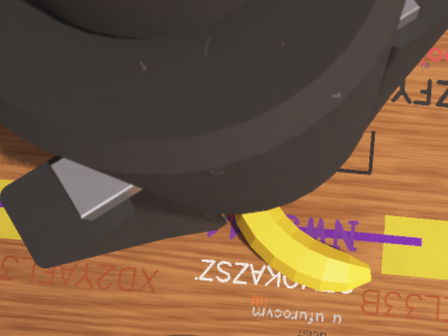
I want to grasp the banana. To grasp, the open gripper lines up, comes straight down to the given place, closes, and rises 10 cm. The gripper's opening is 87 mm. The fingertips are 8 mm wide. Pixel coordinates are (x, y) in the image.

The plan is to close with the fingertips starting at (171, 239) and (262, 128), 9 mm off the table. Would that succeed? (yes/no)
no
